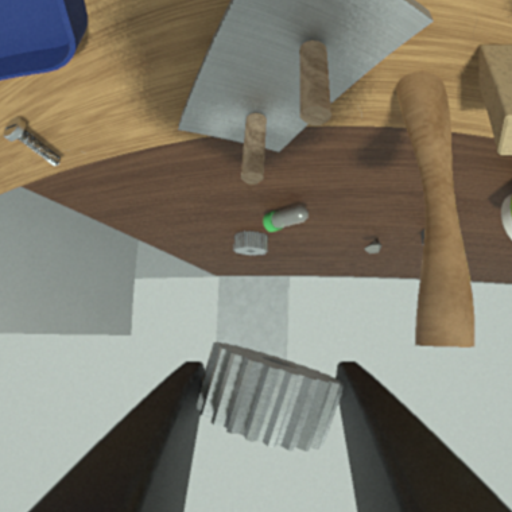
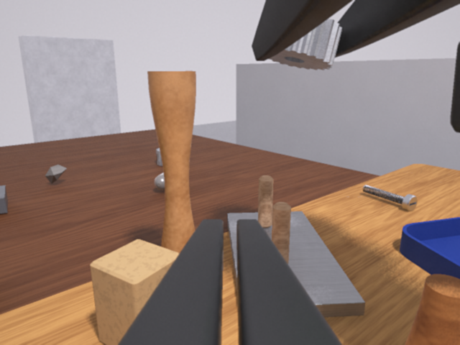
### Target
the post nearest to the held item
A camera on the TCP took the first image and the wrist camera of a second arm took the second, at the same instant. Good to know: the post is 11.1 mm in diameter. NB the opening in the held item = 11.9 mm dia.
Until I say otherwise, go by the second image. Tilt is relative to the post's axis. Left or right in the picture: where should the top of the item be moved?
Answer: Left
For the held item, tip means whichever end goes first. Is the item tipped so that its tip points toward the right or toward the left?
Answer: Its tip points toward the left.
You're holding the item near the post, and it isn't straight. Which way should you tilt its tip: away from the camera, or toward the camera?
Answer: away
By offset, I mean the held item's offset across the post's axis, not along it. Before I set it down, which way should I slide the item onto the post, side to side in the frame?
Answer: Left
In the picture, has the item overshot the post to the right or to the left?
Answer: It has overshot to the right.
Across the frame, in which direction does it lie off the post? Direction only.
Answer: right
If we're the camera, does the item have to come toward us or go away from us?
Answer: toward us
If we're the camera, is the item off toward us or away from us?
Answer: away from us
